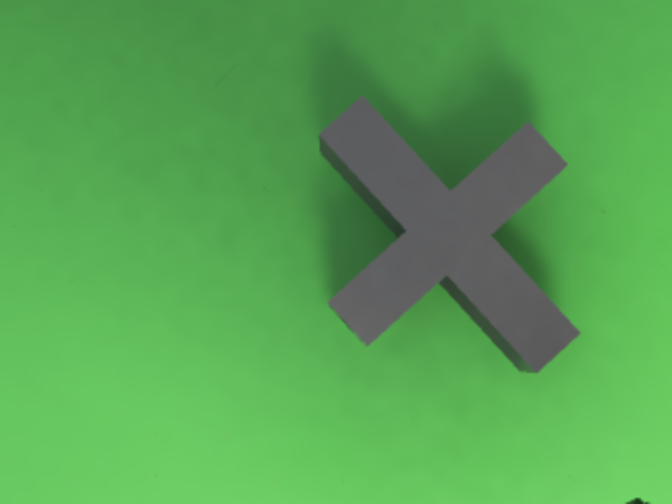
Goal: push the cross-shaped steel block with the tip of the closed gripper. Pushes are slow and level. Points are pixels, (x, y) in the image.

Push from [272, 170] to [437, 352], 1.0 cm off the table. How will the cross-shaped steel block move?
It slides, and turns counterclockwise by about 45° (seen from above).
